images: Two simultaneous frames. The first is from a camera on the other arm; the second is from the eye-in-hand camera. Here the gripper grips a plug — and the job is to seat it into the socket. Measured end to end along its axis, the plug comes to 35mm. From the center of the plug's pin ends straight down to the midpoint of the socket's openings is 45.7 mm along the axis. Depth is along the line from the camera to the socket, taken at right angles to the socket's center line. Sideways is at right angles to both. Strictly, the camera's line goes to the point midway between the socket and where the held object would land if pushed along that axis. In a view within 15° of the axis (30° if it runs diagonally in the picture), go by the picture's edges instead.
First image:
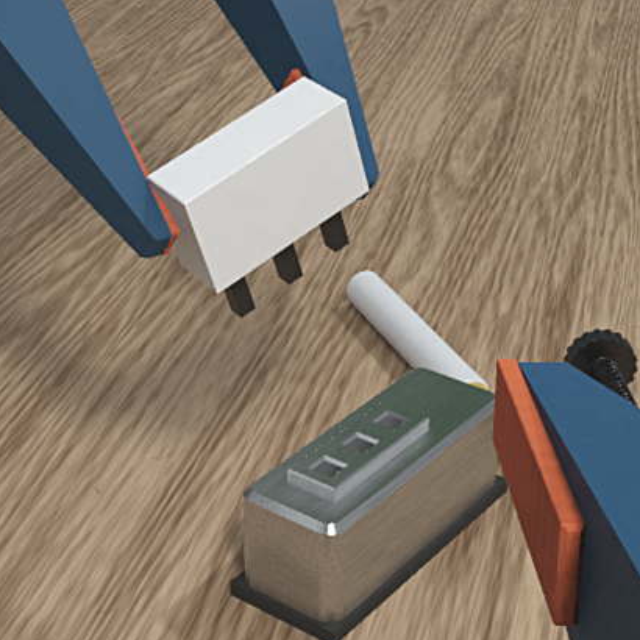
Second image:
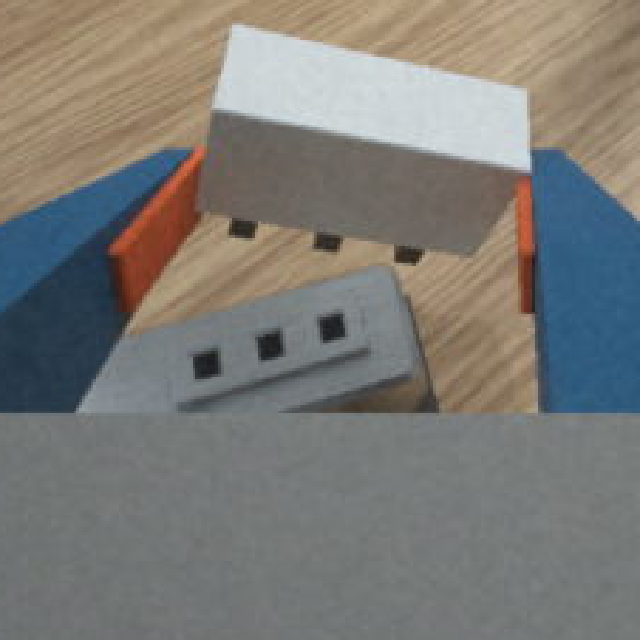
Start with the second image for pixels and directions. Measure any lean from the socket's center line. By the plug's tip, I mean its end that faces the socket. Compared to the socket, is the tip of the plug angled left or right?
Left.
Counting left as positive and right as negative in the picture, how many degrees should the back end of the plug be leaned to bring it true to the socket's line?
20°
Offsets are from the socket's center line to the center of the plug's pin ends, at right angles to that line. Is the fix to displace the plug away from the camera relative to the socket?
Yes
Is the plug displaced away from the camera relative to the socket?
No
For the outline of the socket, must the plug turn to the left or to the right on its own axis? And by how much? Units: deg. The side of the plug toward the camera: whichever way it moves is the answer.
right, 17°
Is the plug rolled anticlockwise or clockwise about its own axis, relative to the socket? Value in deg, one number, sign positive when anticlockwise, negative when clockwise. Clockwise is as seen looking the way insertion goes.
-17
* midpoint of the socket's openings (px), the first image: (360, 442)
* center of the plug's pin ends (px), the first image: (291, 276)
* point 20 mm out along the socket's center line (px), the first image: (362, 362)
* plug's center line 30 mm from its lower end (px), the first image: (253, 158)
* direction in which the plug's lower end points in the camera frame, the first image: [0.24, 0.72, 0.65]
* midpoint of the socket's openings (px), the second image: (268, 344)
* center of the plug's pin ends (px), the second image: (326, 240)
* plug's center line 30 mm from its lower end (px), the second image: (374, 122)
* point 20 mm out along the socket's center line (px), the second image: (242, 305)
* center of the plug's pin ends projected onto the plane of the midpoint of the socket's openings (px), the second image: (366, 344)
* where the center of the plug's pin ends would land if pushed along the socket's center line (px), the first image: (290, 469)
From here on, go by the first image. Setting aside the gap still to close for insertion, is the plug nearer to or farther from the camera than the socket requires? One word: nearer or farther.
nearer
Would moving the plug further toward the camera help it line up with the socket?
No
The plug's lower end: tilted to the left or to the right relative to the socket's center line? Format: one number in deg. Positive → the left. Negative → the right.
-13
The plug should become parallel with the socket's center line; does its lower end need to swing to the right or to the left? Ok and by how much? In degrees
left, 13°
